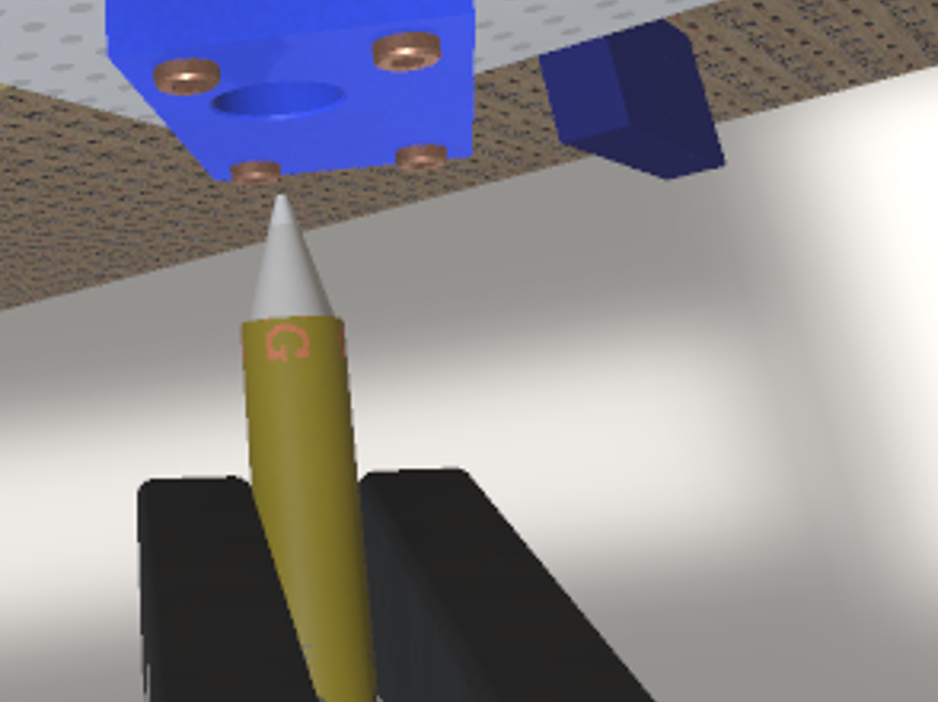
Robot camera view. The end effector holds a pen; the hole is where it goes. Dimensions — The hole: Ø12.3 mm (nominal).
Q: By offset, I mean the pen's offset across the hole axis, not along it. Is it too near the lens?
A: No
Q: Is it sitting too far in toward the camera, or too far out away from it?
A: Too far out away from it
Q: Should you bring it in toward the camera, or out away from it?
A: In toward the camera
